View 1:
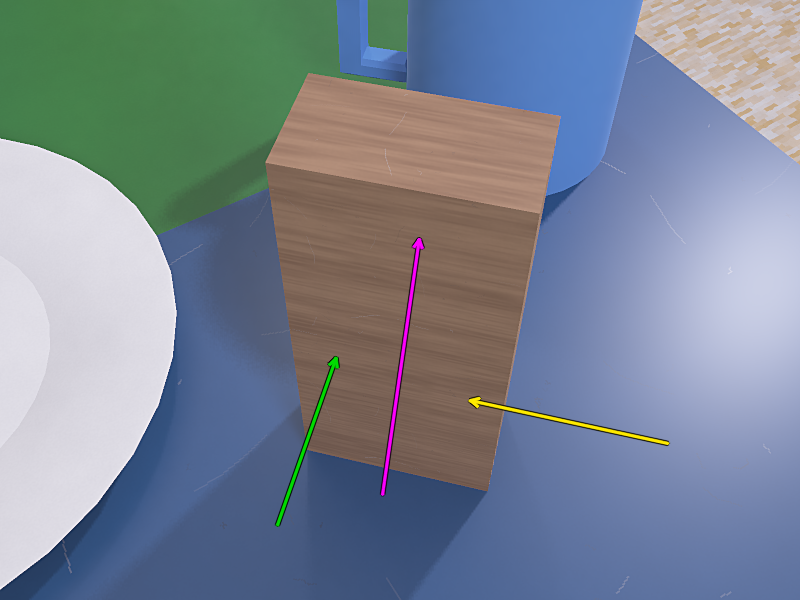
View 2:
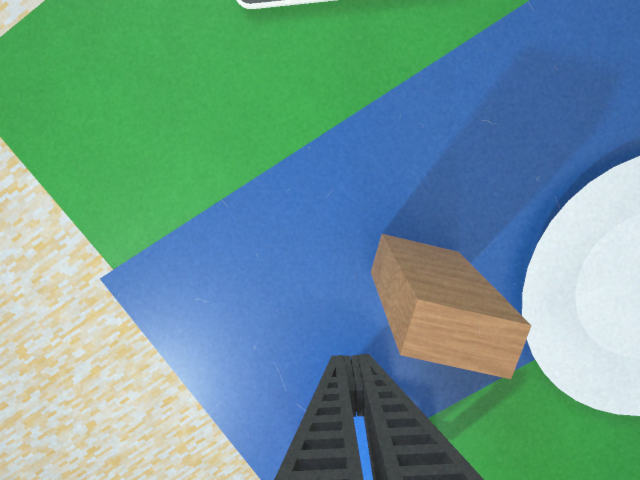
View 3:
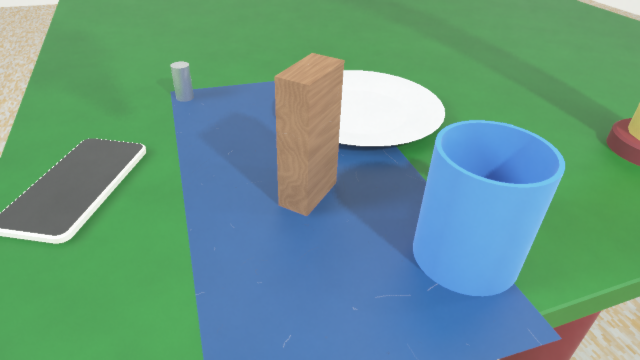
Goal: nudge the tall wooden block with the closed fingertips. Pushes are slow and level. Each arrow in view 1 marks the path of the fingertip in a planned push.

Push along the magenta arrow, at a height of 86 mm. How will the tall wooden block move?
It starts to tip over.
